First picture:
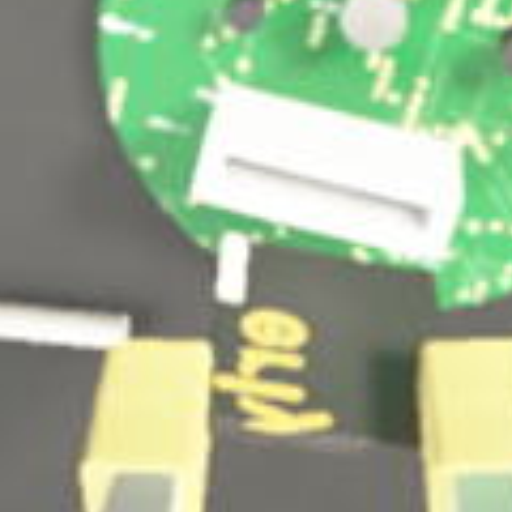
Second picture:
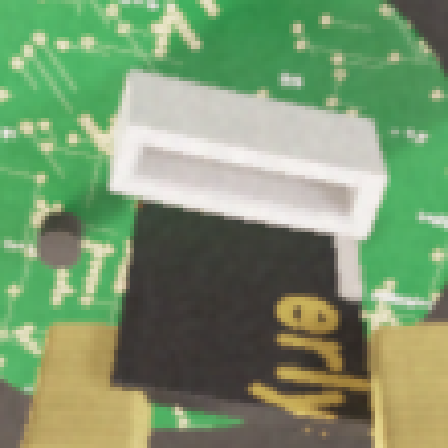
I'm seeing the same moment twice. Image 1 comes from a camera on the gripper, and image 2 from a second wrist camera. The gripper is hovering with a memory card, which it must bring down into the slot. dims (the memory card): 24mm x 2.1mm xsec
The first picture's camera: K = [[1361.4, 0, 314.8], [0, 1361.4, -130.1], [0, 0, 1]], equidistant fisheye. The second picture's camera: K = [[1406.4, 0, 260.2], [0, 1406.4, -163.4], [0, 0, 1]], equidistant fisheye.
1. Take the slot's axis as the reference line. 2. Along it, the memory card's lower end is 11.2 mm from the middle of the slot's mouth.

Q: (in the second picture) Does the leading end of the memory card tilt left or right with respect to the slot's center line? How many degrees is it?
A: right, 3°

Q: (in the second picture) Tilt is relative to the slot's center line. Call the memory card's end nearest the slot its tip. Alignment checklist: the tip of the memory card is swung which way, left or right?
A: right

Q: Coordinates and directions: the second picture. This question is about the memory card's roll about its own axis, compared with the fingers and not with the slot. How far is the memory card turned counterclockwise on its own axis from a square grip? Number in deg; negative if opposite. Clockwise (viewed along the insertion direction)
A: -12

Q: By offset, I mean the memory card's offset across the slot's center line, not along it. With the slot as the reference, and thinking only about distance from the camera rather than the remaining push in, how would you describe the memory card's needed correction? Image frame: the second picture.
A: Further from the camera

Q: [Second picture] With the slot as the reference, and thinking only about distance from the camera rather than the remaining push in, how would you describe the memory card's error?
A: Closer to the camera than the target

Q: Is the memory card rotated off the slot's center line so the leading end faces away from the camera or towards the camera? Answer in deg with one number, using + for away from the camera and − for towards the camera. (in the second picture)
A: 1

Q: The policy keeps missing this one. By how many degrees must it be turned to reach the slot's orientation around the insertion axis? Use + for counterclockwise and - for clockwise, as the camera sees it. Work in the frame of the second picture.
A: -3°

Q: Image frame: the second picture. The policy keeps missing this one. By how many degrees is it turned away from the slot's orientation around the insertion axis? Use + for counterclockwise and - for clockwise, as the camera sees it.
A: 3°

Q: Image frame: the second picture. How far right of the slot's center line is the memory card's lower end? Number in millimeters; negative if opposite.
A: -0.7

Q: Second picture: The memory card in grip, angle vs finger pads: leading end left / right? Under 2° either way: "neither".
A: neither
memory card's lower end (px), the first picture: [329, 260]
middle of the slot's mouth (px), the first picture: [326, 197]
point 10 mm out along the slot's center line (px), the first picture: [322, 241]
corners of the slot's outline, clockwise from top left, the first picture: [223, 154], [437, 209], [426, 239], [215, 185]
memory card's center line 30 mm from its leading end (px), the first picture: [332, 432]
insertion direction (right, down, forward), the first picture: [0.06, -0.27, 0.96]
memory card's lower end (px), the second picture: [246, 224]
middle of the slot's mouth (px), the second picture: [249, 184]
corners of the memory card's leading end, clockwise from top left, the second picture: [138, 196], [356, 234], [351, 250], [135, 212]
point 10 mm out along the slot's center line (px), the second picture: [253, 231]
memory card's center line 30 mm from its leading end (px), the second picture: [242, 399]
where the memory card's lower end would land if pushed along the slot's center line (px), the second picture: [241, 171]
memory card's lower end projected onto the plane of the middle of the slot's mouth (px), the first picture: [333, 210]
